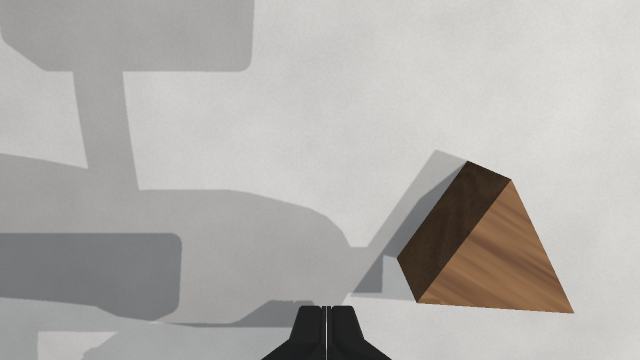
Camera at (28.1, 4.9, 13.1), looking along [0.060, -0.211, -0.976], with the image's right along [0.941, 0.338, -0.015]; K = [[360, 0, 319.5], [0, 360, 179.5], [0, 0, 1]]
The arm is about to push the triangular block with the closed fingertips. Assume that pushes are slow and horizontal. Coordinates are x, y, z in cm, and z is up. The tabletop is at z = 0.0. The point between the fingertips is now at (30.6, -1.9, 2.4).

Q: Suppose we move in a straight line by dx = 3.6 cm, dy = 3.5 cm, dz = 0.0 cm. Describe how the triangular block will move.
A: It slides along with almost no turn.

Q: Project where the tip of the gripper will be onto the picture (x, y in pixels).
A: (468, 264)

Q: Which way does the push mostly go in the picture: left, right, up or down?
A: right

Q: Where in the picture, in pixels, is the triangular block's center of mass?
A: (478, 246)

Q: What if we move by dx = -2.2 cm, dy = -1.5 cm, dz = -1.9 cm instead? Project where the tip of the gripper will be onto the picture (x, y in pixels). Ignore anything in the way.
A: (259, 305)
